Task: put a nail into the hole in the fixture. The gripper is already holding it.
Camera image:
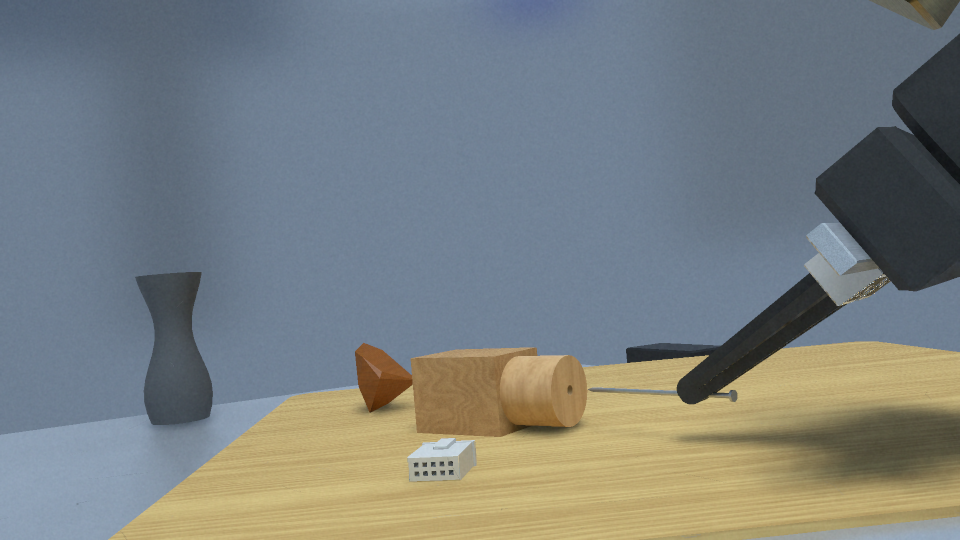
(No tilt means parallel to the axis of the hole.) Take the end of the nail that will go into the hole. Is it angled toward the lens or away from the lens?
Away from the lens
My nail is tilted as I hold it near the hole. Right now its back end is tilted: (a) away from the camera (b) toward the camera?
b
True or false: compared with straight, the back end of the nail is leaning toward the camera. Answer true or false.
true
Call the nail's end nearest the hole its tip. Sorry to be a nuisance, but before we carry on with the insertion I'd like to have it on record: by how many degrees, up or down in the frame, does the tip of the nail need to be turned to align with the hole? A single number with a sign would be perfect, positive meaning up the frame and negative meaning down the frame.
-1.6°
